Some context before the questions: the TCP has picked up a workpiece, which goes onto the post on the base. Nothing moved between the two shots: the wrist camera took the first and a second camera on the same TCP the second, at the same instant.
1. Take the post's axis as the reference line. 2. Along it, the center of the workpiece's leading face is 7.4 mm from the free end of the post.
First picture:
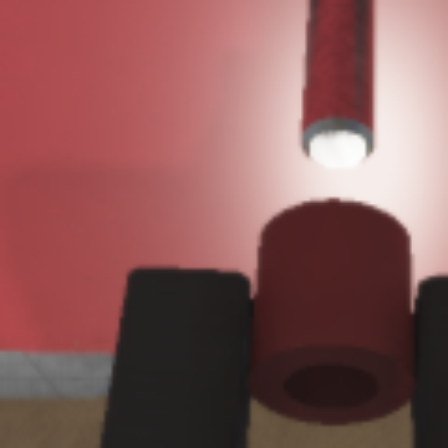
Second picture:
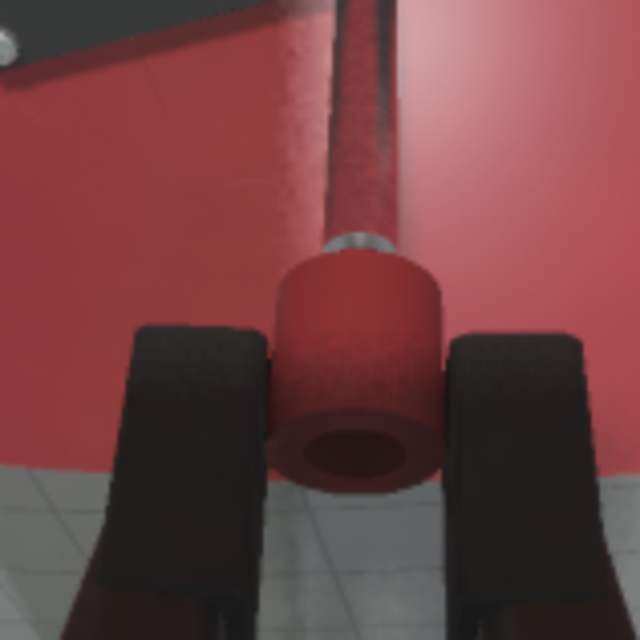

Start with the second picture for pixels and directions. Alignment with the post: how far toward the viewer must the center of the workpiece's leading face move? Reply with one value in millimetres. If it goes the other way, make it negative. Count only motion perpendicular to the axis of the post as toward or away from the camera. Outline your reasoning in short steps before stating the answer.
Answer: The second picture: leading end at (359, 298), post at (359, 264)
The first picture: leading end at (335, 243), post at (337, 149)
Let g be the gap along the axis, d the offset away from the second picture's camera, and s the offset to the right in the second picture
s ≈ 0.0 mm
In the second picture it looks 2.8 mm out along the axis: 0.78 g + 0.62 d = 2.8
In the first picture it looks 8.7 mm out along the axis: 0.75 g - 0.66 d = 8.7
Solving: g = 7.4 mm, d = -4.8 mm
Answer: -4.8
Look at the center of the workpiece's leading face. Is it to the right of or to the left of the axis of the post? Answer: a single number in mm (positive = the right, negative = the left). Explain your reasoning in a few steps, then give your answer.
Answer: Leading end at (359, 298), post at (359, 264)
Gap along the axis ≈ 7.4 mm
Pushed straight on, it lands at (361, 230)
Its miss has a component of 0.4 px to the right
Scale that way ≈ 11.21 px/mm
Offset = 0.4 / 11.21 = 0.0 mm
Answer: 0.0
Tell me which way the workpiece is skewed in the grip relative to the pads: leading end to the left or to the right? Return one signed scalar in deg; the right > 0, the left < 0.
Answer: 0
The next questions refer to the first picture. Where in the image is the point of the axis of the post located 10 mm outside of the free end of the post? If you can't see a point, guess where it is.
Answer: (335, 235)
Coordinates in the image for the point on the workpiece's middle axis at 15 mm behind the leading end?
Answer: (331, 385)
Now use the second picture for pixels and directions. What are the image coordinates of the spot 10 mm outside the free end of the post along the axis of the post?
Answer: (357, 355)
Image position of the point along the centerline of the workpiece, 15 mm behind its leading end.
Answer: (355, 453)
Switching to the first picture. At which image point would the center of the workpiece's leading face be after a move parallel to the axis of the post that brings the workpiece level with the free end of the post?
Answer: (336, 182)
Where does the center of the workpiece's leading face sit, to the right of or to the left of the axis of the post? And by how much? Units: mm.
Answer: 0.0 mm
